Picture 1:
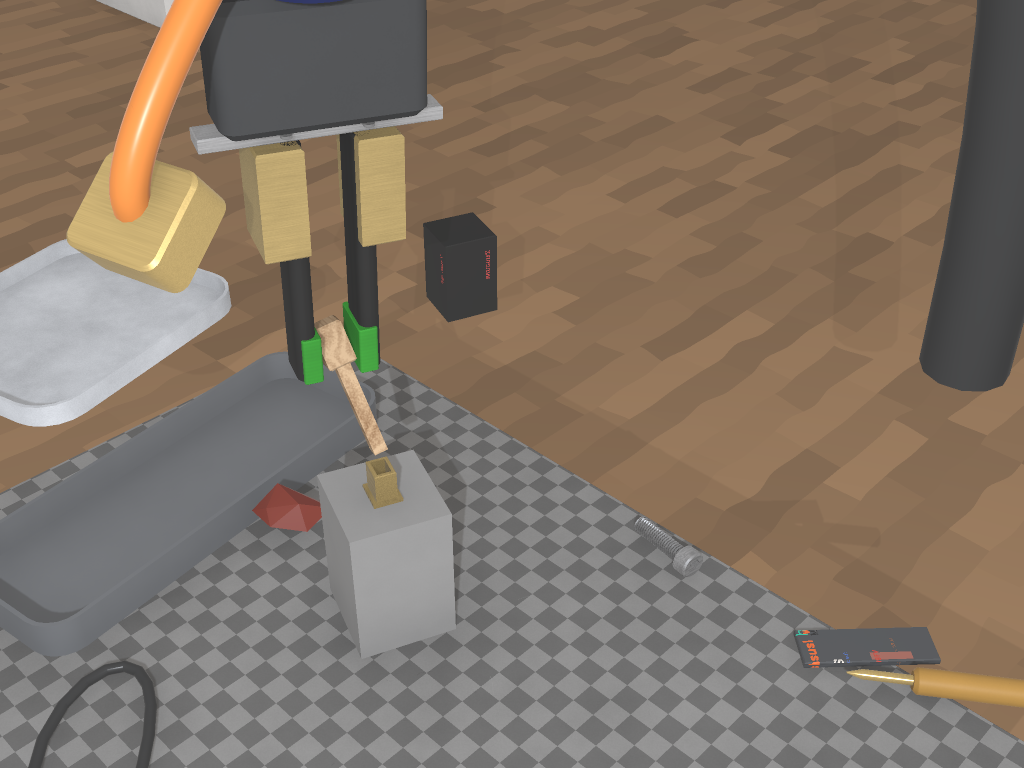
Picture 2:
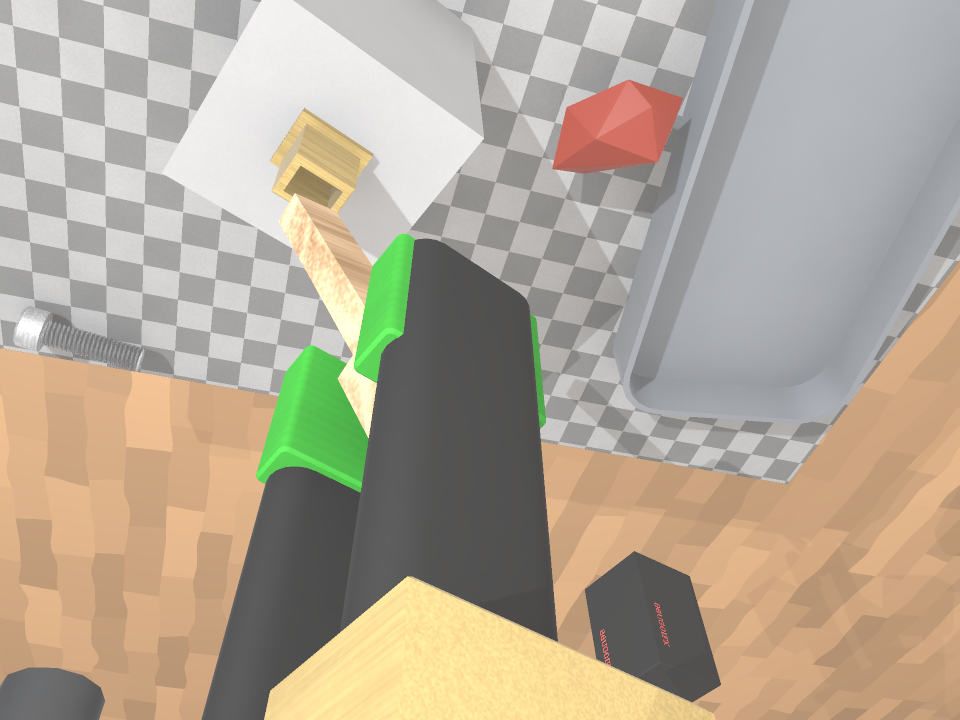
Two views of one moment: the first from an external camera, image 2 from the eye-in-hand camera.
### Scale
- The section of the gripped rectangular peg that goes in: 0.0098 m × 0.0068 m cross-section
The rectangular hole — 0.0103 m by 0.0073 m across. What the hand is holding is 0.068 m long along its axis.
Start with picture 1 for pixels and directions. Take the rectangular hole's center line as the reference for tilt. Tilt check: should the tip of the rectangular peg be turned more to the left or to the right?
left

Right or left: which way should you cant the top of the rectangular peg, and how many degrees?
Right, 18 degrees

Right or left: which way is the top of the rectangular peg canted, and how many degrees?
Left, 18 degrees

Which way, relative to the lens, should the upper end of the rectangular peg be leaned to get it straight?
Toward the lens

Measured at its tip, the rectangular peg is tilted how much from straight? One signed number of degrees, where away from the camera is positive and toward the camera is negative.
-15°
